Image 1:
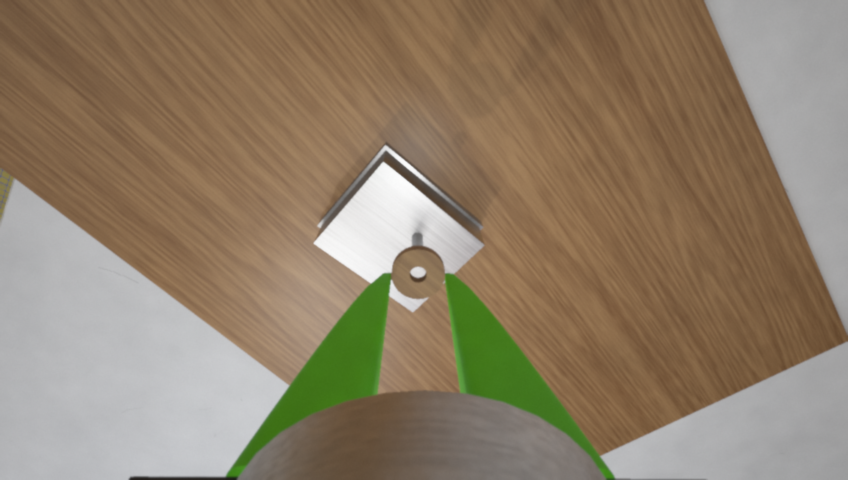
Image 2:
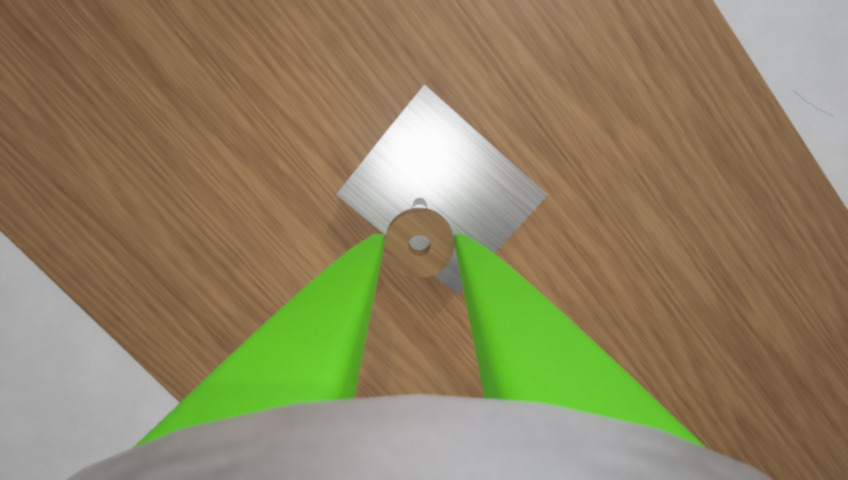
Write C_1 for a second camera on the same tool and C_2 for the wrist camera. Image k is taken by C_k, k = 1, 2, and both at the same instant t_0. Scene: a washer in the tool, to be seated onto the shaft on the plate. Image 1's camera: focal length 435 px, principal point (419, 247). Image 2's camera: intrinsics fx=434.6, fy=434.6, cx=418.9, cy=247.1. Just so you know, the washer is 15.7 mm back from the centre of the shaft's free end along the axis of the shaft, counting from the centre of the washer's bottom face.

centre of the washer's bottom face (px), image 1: (418, 269)
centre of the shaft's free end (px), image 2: (419, 213)
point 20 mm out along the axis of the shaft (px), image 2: (419, 220)

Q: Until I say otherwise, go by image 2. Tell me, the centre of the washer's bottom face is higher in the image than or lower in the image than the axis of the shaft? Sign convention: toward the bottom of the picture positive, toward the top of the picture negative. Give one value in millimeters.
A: 7.5

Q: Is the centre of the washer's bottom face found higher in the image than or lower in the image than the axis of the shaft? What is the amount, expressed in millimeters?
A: 7.5 mm lower
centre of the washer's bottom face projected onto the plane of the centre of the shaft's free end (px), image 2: (419, 232)
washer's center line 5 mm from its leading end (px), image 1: (418, 274)
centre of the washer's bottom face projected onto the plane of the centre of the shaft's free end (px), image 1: (417, 252)
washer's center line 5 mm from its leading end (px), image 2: (419, 244)

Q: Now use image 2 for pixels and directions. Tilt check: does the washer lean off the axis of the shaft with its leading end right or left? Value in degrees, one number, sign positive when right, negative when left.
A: 0
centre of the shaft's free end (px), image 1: (417, 266)
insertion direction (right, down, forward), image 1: [-0.01, -0.48, 0.88]

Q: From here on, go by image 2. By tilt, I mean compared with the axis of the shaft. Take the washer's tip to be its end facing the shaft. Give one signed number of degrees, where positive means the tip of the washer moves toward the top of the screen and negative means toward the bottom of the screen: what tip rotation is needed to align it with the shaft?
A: -9

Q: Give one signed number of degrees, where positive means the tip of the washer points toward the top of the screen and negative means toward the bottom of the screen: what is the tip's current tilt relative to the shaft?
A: 9
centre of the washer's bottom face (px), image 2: (419, 240)

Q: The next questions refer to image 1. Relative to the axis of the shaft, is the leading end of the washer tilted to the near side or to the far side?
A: far side

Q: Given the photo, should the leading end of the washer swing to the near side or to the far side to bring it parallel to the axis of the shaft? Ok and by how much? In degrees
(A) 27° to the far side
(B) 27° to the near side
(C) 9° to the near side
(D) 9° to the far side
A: C
